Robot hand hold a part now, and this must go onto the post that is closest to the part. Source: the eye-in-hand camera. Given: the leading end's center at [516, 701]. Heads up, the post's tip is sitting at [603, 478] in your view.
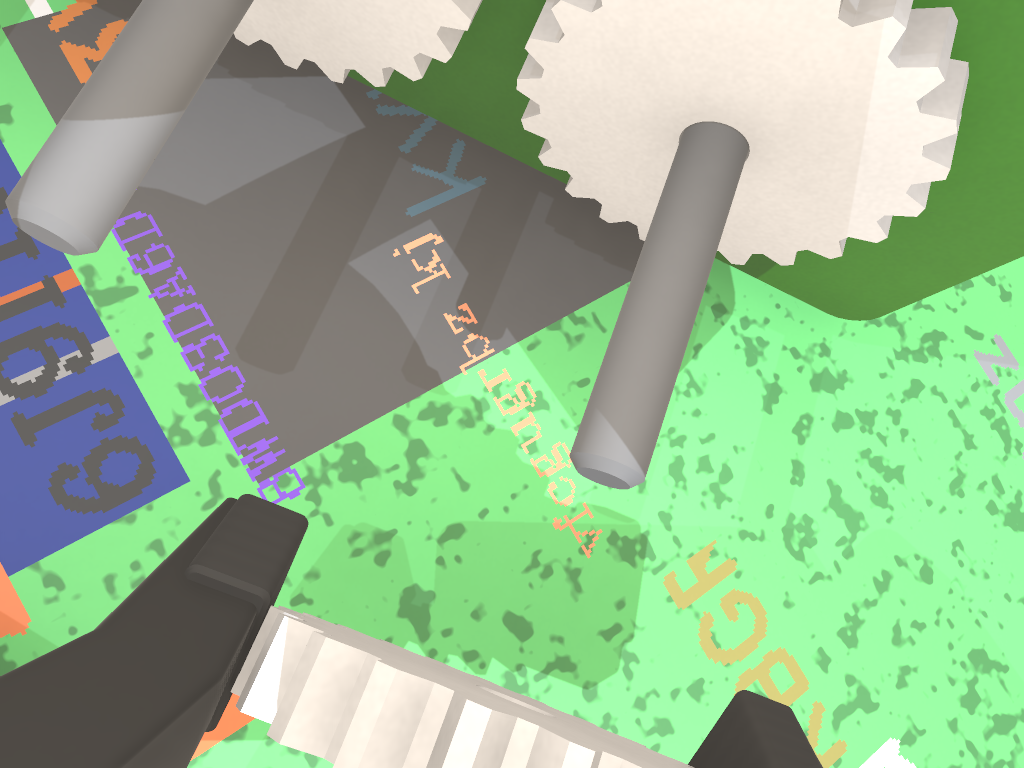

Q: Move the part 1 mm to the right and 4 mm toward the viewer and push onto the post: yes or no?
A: Yes. It's already straight, so go ahead.
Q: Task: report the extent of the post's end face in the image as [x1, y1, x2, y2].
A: [576, 467, 630, 489]
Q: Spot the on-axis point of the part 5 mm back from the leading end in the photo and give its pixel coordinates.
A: [499, 750]
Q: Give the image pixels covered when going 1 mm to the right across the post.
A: 9.0
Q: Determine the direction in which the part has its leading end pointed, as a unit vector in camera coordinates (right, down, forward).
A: [0.35, -0.88, 0.33]
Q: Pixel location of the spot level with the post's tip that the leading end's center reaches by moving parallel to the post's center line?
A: [590, 481]
